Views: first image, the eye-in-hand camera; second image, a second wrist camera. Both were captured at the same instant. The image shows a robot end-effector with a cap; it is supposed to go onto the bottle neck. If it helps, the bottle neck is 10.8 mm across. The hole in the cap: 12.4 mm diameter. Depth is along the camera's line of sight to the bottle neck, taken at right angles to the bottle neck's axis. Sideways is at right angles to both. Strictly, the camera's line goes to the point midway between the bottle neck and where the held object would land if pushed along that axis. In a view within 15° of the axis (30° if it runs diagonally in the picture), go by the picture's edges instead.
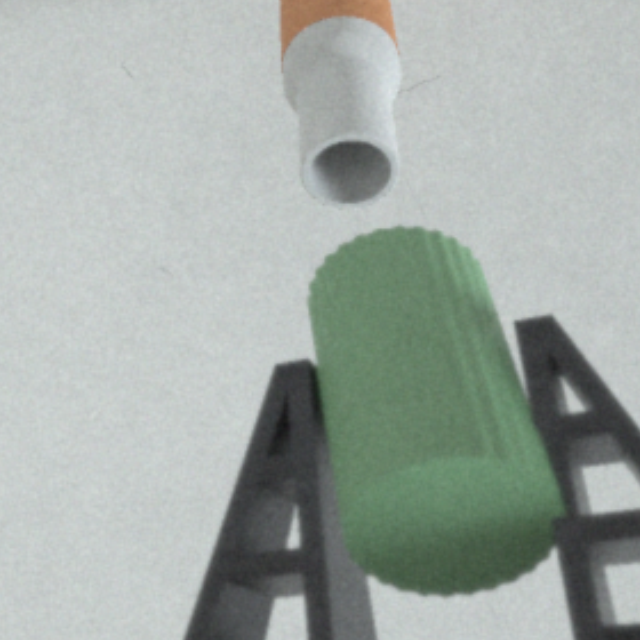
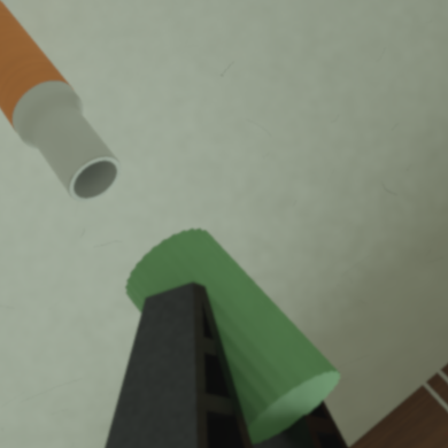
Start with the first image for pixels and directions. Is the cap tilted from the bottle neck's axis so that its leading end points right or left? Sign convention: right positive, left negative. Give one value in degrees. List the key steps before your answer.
Leading end at (395, 295)
20 mm back along its center line: (432, 446)
If it were straight, that would be at (415, 455)
The difference has a component of 18.0 px right
At about 12.41 px/mm, that's 18.0 / 12.41 = 1.5 mm
Its rear end leans asin(1.5 / 20) = 4° that way, so its leading end points left
Answer: -4
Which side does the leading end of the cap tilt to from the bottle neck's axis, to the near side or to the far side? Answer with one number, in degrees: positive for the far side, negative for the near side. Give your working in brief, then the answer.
If it were straight, the cap would be seen about 43° from end-on
It's seen about 41° from end-on
Its rear end leans 43 - 41 = 2° to the near side, so its leading end points to the far side
Answer: 2
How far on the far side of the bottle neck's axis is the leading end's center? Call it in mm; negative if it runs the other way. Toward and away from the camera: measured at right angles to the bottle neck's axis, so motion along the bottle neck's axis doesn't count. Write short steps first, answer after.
The first image: leading end at (395, 295), bottle neck at (349, 172)
The second image: leading end at (168, 265), bottle neck at (95, 179)
Let g be the gap along the axis, d the offset away from the first image's camera, and s the offset to the right in the first image
s ≈ 3.1 mm
In the first image it looks 12.2 mm out along the axis: 0.6 g + 0.8 d - 0.01 s = 12.2
In the second image it looks 1.3 mm across the axis (right is positive): -0.99 d + 0.15 s = 1.3
Solving: g = 21.5 mm, d = -0.8 mm
Answer: -0.8
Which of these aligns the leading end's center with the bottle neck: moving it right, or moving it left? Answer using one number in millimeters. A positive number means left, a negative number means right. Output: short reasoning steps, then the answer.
Leading end at (395, 295), bottle neck at (349, 172)
Gap along the axis ≈ 21.4 mm
Pushed straight on, it lands at (378, 163)
Its miss has a component of 29.4 px right
Scale that way ≈ 9.38 px/mm
Offset = 29.4 / 9.38 = 3.1 mm
Answer: 3.1
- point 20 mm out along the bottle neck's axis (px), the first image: (361, 294)
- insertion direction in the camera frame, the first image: [0.14, -0.64, 0.76]
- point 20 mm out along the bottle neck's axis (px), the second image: (152, 256)
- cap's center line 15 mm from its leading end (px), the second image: (226, 334)
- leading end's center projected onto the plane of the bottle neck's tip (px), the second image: (107, 183)
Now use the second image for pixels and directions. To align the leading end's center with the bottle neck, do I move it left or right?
left
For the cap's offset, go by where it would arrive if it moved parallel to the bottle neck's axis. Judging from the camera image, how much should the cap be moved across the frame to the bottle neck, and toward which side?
1.3 mm toward the left
